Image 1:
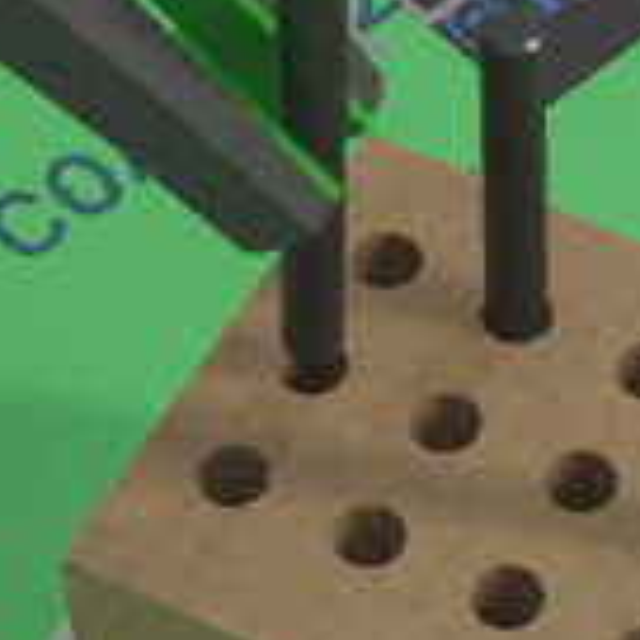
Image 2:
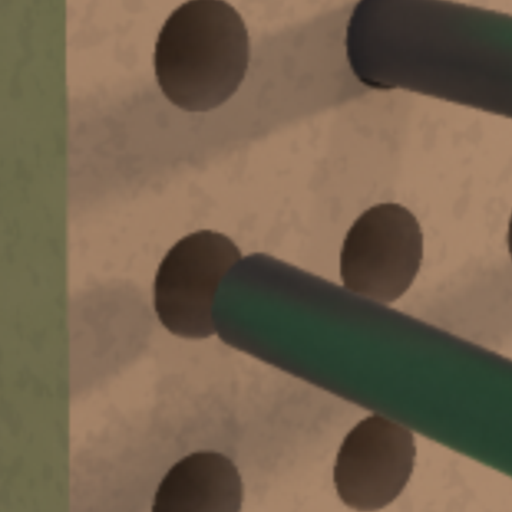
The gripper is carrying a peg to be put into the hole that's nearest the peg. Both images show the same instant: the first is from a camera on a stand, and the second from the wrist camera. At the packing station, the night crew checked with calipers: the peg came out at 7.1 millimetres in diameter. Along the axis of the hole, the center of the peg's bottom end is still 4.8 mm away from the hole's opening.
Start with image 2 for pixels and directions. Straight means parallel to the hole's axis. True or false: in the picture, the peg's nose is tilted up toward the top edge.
True
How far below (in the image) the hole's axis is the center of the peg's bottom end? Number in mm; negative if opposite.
0
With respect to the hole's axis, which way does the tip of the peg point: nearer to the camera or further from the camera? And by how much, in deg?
8.1° nearer
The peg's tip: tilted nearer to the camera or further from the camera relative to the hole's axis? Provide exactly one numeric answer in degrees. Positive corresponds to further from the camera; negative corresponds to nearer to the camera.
-8.1
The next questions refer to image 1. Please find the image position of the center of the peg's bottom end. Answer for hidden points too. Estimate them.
[312, 339]
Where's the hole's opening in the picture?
[311, 365]
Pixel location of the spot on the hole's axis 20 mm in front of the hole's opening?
[302, 251]
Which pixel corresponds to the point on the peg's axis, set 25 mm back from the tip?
[312, 219]
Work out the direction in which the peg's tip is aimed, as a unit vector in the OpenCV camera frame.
[-0.05, 0.56, 0.82]
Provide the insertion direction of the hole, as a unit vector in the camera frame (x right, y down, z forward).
[0.00, 0.67, 0.74]
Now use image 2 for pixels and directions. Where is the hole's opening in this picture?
[200, 285]
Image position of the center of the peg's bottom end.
[242, 297]
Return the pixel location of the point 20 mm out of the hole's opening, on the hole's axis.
[373, 352]
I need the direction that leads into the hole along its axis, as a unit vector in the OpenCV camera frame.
[-0.65, -0.28, 0.70]
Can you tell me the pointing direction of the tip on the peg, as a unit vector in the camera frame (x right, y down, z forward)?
[-0.73, -0.34, 0.60]
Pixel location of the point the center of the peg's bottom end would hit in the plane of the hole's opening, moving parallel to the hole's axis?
[203, 282]
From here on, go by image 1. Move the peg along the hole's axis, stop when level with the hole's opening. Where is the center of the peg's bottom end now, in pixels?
[315, 365]
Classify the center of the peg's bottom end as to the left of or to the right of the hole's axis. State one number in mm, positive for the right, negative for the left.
0
